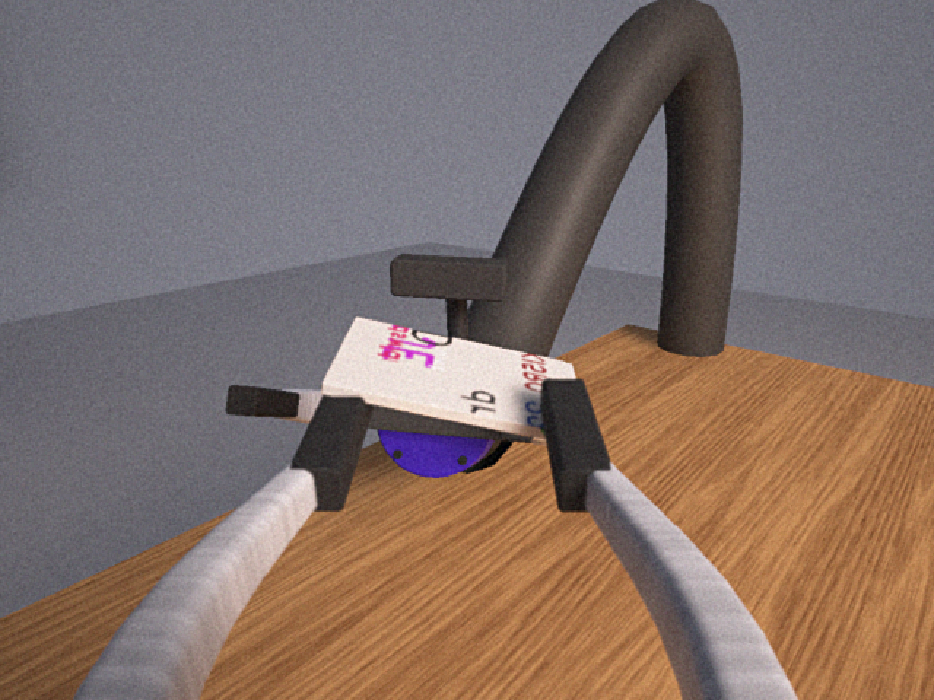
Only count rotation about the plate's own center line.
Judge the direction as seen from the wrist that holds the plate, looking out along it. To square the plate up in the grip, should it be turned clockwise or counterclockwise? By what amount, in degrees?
Counterclockwise, 13°
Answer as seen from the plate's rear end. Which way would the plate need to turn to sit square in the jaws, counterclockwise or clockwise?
Counterclockwise
